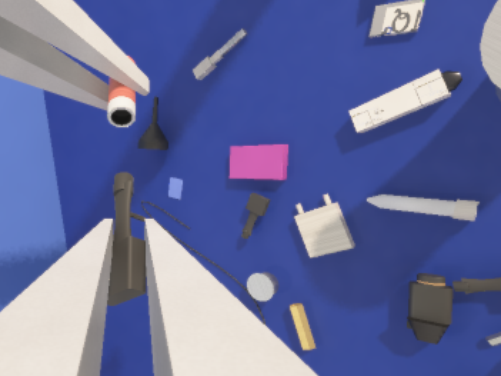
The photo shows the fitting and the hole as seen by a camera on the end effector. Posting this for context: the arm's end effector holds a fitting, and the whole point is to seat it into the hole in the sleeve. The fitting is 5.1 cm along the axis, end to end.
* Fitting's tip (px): (123, 177)
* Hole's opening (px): (121, 117)
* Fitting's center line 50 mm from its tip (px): (120, 296)
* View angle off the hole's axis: 43°
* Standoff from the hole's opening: 31.5 mm
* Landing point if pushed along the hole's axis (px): (124, 123)

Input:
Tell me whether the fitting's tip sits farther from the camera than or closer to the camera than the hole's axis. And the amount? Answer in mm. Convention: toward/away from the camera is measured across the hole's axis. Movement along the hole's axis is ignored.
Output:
Farther, 3.5 mm

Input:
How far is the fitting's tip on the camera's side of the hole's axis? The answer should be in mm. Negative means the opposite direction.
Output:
-3.5

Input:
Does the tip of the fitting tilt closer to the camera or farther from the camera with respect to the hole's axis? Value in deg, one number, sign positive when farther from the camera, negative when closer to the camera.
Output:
-2

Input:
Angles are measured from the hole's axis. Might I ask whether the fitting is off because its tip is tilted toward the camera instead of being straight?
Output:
Yes
